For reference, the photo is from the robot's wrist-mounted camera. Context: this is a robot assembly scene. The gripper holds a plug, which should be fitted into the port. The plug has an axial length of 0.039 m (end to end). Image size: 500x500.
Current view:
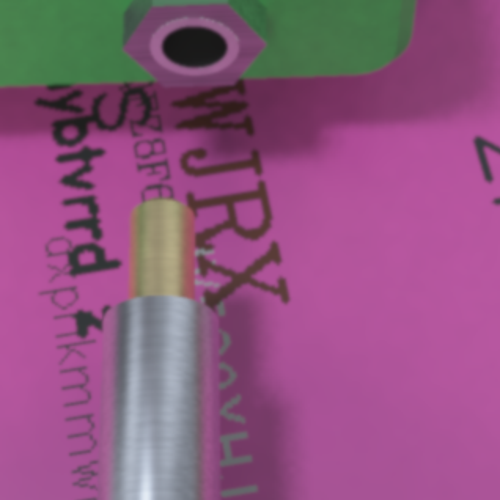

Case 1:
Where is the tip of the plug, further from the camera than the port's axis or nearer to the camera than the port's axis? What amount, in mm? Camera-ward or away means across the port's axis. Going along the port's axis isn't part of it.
further, 2.4 mm
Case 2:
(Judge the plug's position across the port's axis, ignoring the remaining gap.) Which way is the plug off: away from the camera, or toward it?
away
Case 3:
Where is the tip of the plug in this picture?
(162, 209)
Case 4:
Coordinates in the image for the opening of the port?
(194, 47)
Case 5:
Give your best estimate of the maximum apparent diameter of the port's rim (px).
67 px
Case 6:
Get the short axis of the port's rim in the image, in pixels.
43 px
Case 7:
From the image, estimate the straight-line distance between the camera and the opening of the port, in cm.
11.9 cm
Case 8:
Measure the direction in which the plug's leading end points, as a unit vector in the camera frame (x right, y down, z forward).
[-0.01, -0.89, 0.46]
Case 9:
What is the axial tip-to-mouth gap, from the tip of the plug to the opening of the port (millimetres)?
15.6 mm
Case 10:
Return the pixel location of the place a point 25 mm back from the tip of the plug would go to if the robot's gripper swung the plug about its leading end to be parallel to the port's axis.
(156, 485)
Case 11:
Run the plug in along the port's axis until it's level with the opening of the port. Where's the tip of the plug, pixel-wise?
(165, 63)
